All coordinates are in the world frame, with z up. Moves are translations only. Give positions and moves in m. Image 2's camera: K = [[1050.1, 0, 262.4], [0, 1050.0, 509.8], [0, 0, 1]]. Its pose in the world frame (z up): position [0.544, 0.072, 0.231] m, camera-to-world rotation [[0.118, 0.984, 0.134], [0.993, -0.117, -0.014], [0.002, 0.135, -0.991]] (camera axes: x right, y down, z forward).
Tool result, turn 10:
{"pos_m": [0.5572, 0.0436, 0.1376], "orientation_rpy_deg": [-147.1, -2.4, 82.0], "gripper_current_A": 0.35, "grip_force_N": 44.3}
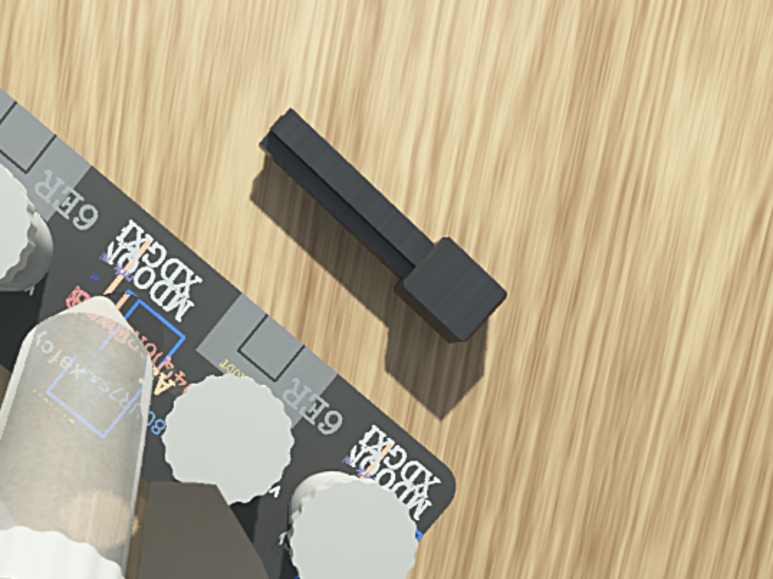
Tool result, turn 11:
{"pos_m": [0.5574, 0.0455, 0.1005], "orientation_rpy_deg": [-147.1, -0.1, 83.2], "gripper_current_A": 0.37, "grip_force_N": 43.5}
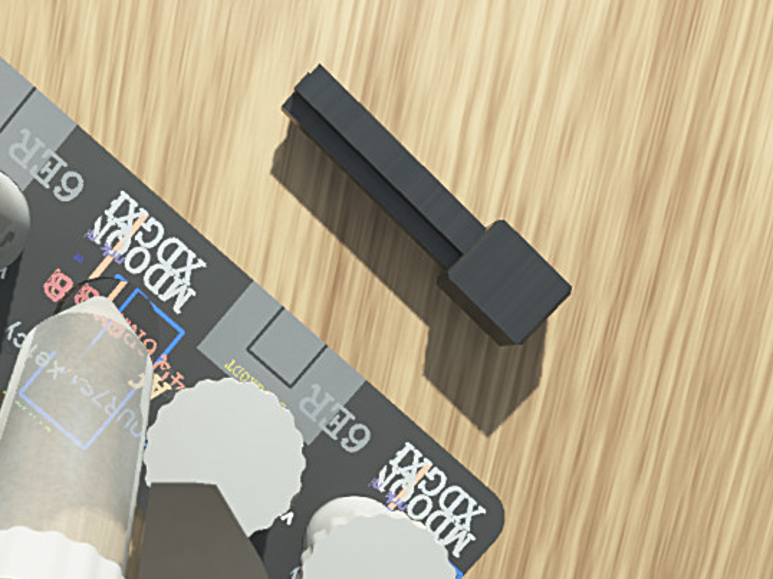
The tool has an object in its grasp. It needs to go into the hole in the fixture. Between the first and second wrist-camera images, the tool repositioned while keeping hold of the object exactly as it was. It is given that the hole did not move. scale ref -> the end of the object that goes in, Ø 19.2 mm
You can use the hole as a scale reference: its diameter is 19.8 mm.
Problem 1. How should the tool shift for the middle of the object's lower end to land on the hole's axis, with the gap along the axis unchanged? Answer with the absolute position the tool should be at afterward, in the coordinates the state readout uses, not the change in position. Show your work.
Now at [0.5574, 0.0455, 0.1005]
Move by [0.0020, -0.0037, 0.0000]
x: 0.5574 + 0.0020 = 0.5594
y: 0.0455 - 0.0037 = 0.0418
z: 0.1005 + 0.0000 = 0.1005
Final answer: [0.5594, 0.0418, 0.1005]
